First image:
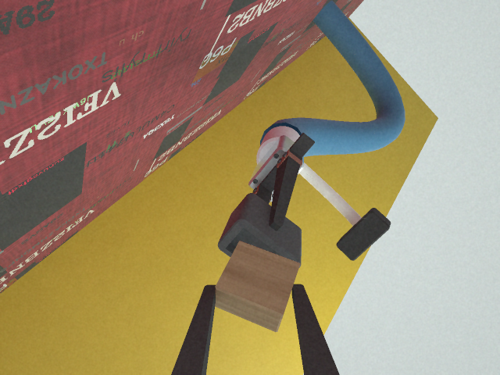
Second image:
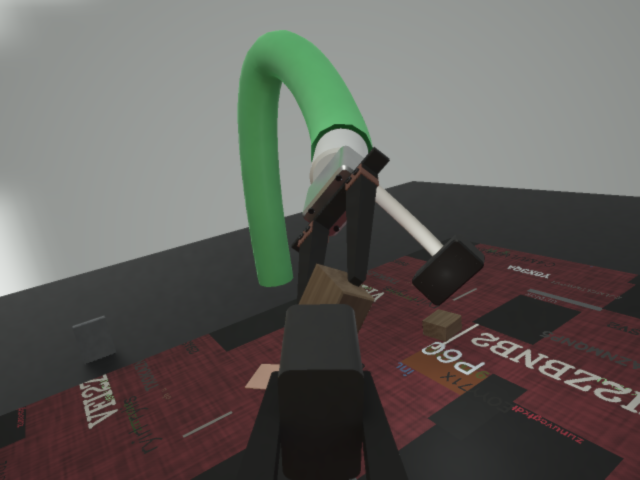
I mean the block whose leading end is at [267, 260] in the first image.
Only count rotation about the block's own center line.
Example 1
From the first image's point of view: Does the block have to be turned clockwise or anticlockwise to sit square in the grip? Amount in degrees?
7° anticlockwise

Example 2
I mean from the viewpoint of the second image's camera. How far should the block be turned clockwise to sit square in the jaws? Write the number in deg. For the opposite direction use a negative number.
7
